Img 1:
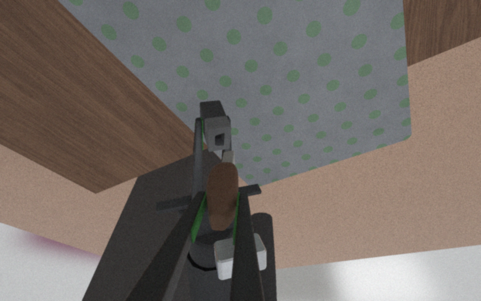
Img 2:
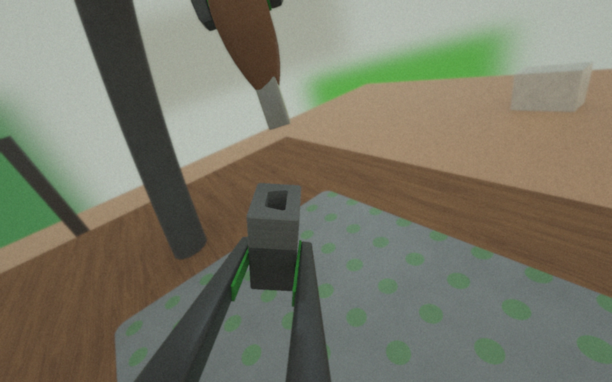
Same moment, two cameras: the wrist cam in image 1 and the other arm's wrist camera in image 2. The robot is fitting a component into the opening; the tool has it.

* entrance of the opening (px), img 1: [219, 140]
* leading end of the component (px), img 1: [229, 158]
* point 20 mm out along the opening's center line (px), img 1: [225, 157]
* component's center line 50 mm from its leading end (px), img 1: [220, 211]
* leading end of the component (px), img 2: [280, 126]
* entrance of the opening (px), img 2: [276, 199]
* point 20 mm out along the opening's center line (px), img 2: [277, 152]
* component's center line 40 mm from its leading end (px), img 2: [241, 9]
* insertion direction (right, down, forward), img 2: [-0.07, 0.86, 0.50]
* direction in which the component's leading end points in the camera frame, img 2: [0.30, 0.92, 0.23]
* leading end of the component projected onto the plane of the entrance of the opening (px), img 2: [279, 190]
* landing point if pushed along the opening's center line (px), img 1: [220, 133]
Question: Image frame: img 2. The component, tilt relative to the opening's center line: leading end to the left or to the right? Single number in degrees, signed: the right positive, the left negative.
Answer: 20
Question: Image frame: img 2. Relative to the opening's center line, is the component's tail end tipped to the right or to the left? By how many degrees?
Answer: left, 20°
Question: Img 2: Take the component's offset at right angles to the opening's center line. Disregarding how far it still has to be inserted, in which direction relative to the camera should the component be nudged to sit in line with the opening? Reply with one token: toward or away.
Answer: toward
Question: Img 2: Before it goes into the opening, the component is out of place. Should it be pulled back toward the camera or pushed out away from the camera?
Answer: Pulled back
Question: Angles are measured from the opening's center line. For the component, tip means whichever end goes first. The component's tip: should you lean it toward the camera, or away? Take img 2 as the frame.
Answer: away
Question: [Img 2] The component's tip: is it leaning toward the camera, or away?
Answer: toward
